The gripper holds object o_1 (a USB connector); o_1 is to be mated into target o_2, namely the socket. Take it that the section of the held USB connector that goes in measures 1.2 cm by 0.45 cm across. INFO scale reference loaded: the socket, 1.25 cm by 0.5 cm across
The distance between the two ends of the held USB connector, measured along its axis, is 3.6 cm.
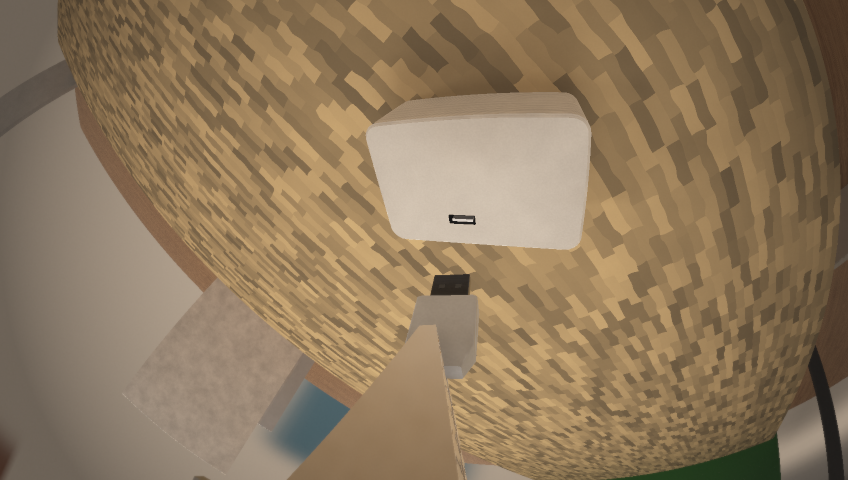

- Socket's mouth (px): (462,219)
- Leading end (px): (452,279)
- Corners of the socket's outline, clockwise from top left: (448,214), (475,215), (475,224), (449,223)
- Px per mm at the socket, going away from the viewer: 1.7
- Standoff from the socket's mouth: 42 mm
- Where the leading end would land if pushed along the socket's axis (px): (477,210)

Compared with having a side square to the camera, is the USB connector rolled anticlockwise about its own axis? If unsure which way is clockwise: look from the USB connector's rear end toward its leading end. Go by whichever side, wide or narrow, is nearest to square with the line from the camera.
Yes

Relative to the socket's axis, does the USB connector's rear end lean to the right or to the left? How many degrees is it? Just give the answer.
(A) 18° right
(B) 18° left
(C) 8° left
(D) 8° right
D

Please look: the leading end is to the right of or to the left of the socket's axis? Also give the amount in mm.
5 mm right

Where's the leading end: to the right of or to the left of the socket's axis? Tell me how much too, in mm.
5 mm right

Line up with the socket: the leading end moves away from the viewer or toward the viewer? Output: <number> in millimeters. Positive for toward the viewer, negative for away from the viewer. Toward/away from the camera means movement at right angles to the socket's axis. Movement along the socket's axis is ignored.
-8

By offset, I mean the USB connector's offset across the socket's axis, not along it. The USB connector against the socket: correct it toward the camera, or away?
away

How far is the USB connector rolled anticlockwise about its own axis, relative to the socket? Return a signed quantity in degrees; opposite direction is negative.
1

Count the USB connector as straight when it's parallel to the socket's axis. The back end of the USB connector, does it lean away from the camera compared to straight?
No

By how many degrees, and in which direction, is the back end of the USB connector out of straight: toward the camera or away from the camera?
6°, toward the camera
